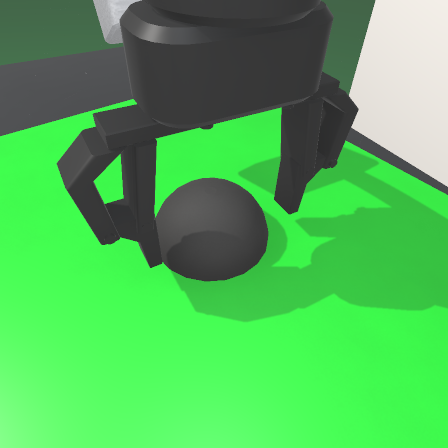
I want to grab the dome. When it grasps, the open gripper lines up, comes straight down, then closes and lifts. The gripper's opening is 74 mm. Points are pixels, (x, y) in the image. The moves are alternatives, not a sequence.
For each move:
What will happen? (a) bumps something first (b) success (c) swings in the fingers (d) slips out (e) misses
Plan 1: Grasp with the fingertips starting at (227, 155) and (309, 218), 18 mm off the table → e
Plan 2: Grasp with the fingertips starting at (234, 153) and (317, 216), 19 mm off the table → e
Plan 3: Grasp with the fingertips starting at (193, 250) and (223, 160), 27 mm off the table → d
